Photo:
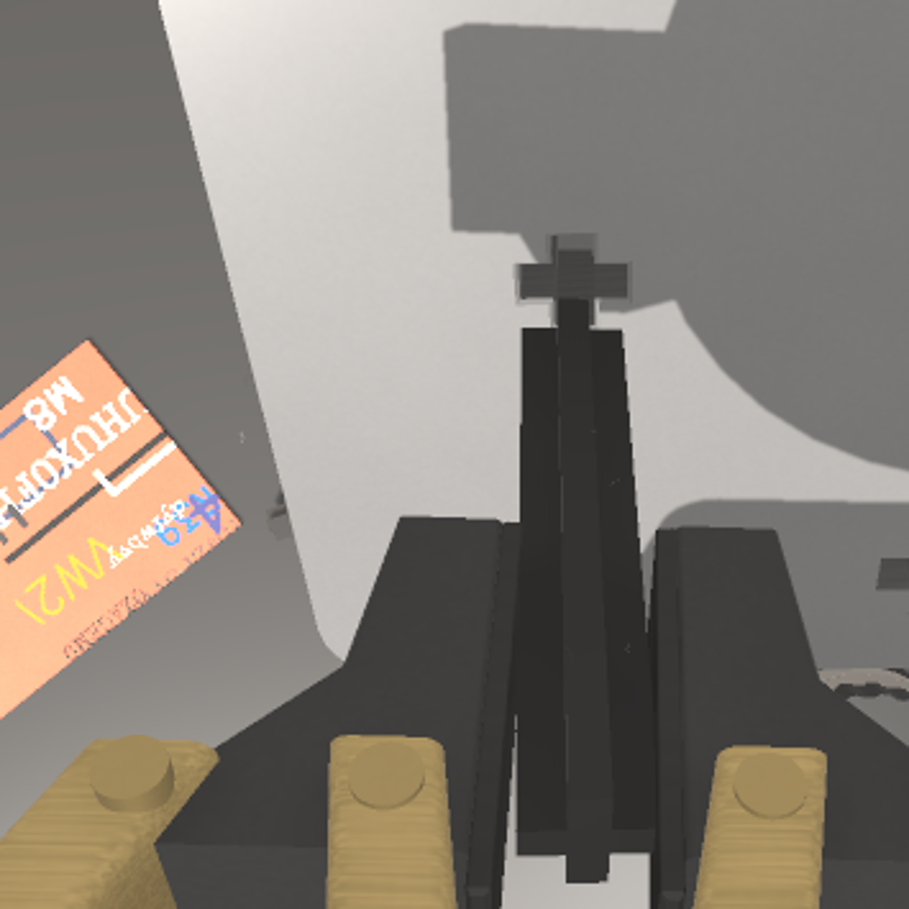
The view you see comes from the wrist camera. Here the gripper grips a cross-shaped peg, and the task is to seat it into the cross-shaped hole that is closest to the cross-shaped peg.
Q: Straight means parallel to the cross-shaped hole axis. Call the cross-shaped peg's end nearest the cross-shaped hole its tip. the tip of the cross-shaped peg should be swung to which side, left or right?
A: right
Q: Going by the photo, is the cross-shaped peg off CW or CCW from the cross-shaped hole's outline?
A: It's off 3.2° CW.
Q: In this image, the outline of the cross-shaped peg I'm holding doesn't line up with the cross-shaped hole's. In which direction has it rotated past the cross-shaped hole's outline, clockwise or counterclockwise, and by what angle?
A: Clockwise, 3.2°.
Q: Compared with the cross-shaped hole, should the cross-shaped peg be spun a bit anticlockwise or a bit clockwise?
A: anticlockwise
